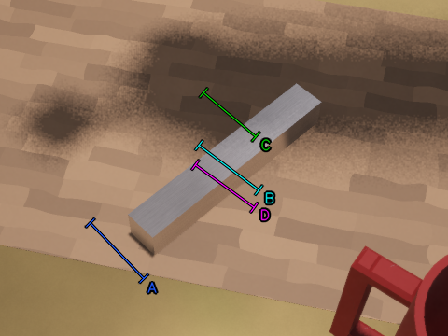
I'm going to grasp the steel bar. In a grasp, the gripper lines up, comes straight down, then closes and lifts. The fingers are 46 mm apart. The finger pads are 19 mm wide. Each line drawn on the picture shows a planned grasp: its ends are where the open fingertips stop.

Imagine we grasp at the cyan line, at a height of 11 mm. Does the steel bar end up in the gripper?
Yes.
